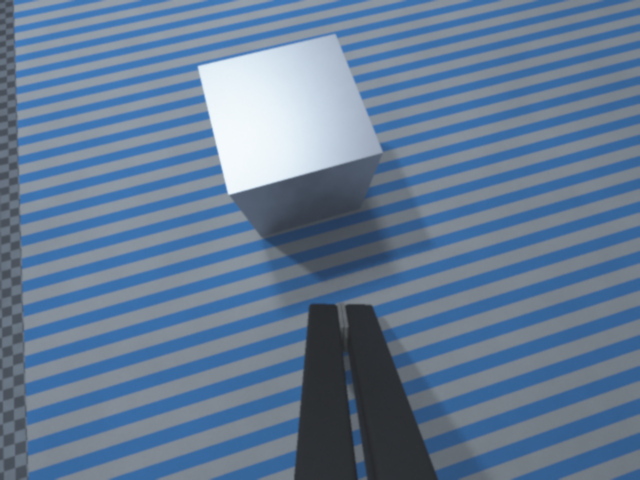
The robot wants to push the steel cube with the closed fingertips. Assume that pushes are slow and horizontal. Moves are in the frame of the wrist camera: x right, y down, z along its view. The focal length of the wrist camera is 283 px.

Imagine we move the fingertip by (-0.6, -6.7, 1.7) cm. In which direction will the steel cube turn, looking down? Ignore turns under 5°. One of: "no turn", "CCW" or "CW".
CCW

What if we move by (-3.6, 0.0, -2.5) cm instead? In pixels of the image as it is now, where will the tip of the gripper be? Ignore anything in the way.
(250, 330)

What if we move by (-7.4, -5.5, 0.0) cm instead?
(181, 195)

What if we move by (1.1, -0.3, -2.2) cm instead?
(373, 320)

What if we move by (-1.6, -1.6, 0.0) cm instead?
(306, 279)
